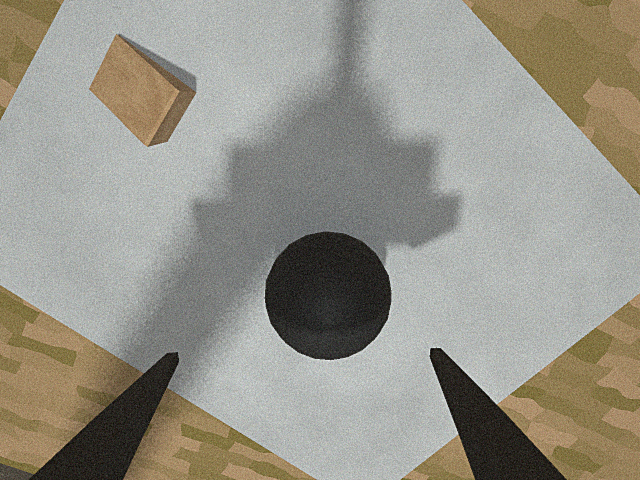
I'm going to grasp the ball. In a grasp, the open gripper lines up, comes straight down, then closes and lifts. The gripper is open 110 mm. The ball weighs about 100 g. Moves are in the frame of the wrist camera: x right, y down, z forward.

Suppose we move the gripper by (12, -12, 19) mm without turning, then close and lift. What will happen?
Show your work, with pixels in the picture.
Open fingertips: (218, 318) and (443, 314)
Their height above the table: 57 mm
Way in: clear.
The fingers overlap it by 11 mm from their tips.
They meet a corner or a slope.
That's too steep for friction to hold.
Answer: It slips out of the fingers as they lift.

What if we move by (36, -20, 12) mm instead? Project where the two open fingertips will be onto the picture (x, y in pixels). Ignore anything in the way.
(264, 306) and (498, 302)

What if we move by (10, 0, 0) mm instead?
(202, 356) and (454, 352)

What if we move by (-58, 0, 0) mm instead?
(46, 356) and (297, 352)
